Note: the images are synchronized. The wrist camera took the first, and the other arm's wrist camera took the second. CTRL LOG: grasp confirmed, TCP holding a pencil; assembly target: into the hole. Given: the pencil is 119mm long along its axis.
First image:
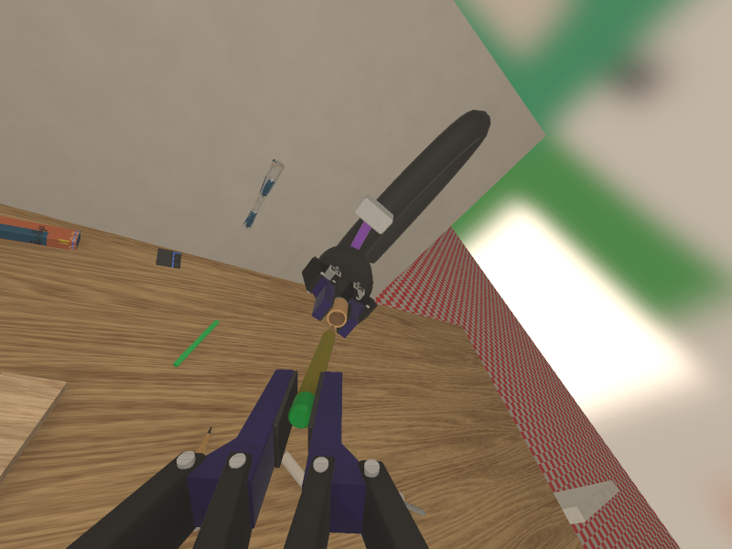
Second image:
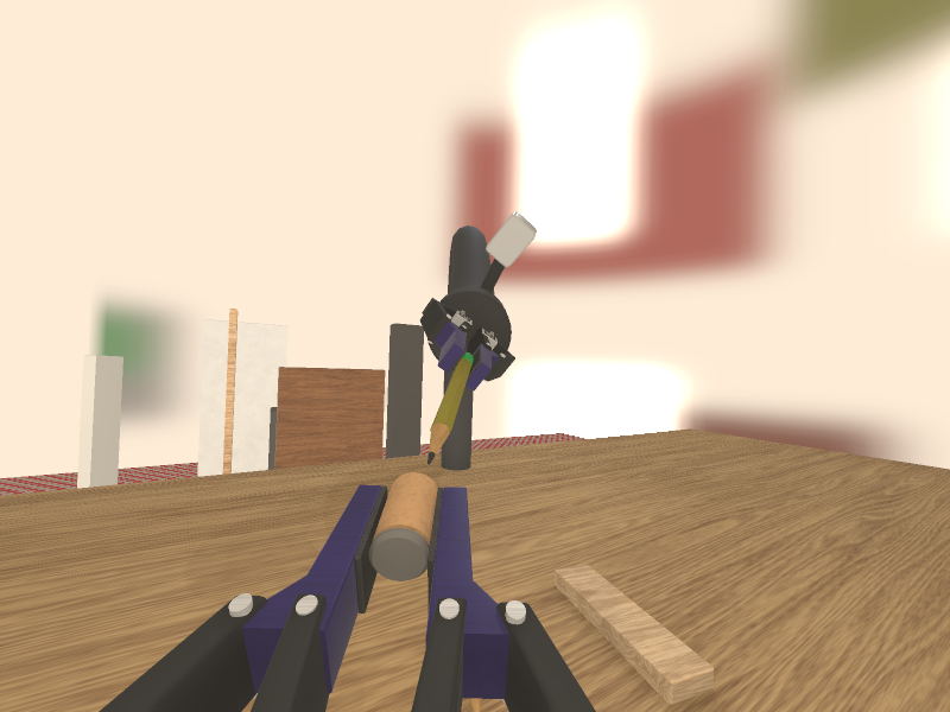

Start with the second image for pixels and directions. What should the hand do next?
Swing the pencil's rear end 5.4° to the left and 8.9° away from the viewer, pivoting on its leading end. Move the pencil 2.8 mm to the left and 1.6 mm away from the viewer. Then push it straight in.
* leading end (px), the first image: [332, 326]
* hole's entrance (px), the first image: [336, 318]
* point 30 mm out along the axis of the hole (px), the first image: [333, 335]
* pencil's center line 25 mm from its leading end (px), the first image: [329, 336]
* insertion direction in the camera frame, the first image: [0.00, -0.33, 0.95]
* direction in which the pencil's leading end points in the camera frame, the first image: [0.02, -0.15, 0.99]
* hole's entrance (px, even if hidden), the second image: [414, 493]
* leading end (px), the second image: [428, 463]
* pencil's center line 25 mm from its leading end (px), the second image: [440, 430]
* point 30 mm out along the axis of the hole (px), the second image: [424, 452]
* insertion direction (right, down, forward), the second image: [-0.01, 0.27, -0.96]
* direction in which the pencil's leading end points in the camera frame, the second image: [-0.14, 0.39, -0.91]
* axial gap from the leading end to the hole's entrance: 19.2 mm
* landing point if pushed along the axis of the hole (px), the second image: [422, 491]
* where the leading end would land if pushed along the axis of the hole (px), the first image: [334, 316]
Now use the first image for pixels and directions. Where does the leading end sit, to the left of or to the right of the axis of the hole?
left
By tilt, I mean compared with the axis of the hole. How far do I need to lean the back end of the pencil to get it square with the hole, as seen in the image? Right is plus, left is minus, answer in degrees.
2.8°
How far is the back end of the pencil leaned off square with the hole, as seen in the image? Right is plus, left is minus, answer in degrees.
-2.8°
